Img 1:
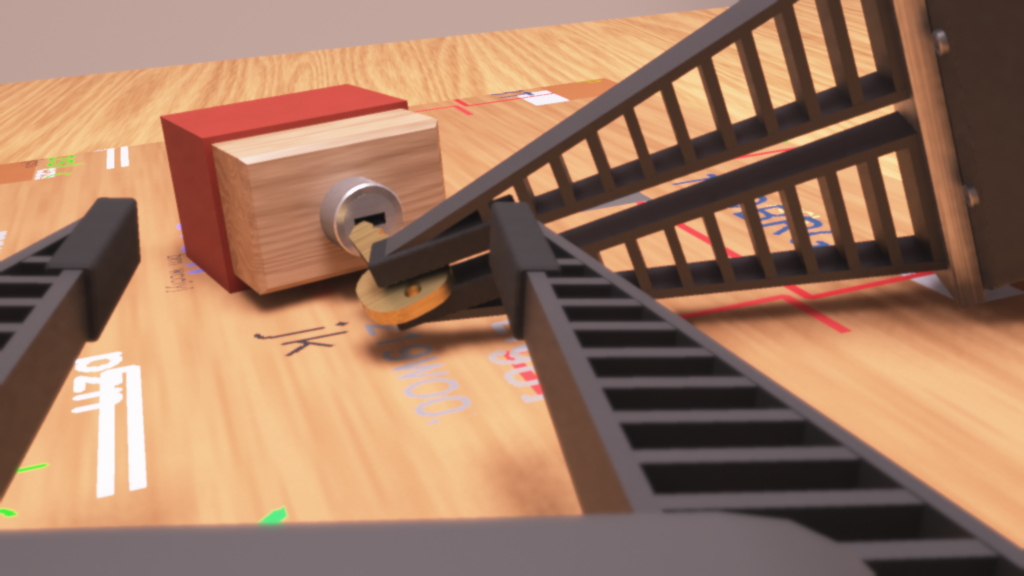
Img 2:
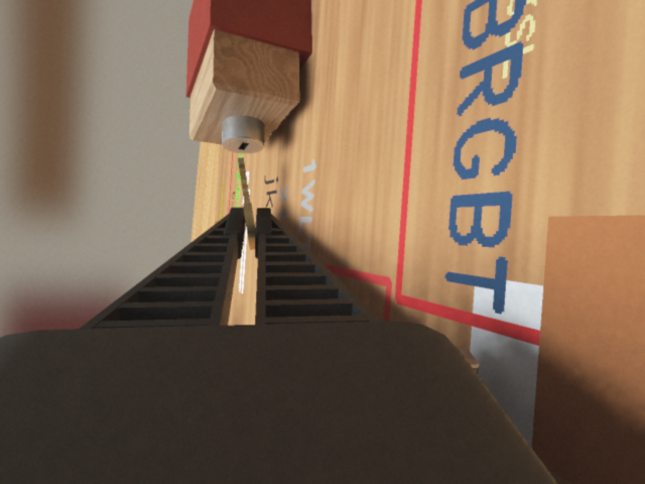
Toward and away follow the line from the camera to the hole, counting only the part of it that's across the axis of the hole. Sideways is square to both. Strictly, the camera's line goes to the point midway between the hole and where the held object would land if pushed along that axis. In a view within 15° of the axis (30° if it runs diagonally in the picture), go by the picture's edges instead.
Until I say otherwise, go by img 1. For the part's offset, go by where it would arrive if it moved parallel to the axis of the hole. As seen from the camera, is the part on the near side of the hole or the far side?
near

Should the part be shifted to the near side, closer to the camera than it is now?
No

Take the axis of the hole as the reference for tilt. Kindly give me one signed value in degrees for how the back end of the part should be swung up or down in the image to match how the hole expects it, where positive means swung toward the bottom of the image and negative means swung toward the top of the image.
-12°

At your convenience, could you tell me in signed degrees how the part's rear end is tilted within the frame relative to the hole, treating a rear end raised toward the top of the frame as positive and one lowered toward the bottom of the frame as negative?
-12°

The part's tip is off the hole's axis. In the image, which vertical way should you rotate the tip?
Down

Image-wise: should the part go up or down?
Up

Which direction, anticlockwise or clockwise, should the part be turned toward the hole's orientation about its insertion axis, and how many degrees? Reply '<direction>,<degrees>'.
clockwise,18
